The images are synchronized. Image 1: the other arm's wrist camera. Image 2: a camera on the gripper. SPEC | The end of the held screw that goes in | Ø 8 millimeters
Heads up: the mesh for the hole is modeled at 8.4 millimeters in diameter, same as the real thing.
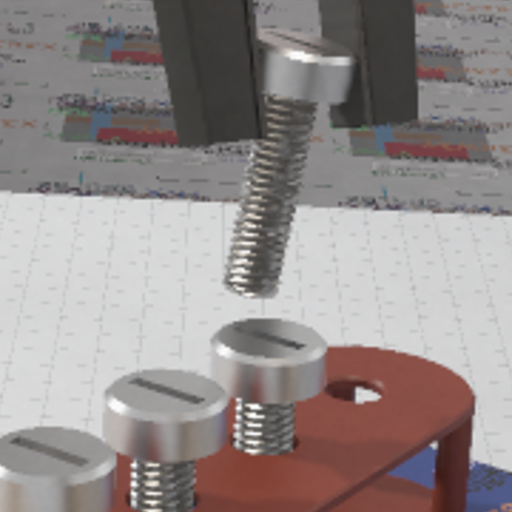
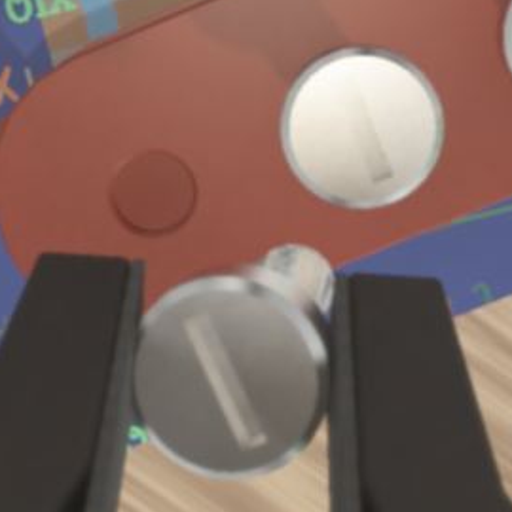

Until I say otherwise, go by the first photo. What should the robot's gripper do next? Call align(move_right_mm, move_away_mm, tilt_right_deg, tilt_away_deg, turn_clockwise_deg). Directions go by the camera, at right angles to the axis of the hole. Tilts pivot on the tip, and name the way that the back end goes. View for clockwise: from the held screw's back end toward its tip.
align(15.2, 3.3, -8, -4, 0)
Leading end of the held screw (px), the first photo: (249, 289)
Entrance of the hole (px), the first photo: (354, 388)
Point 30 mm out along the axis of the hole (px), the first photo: (368, 185)
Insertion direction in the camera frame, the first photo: [-0.09, 0.93, 0.37]
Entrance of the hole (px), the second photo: (152, 193)
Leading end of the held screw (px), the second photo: (294, 285)
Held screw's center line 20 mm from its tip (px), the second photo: (258, 334)
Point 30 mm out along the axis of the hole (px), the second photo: (128, 254)
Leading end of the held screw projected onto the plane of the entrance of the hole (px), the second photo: (291, 251)
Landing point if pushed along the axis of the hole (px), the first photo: (244, 391)

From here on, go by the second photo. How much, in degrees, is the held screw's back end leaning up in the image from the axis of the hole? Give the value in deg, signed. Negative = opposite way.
1

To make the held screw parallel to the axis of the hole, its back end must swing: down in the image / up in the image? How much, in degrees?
1° down
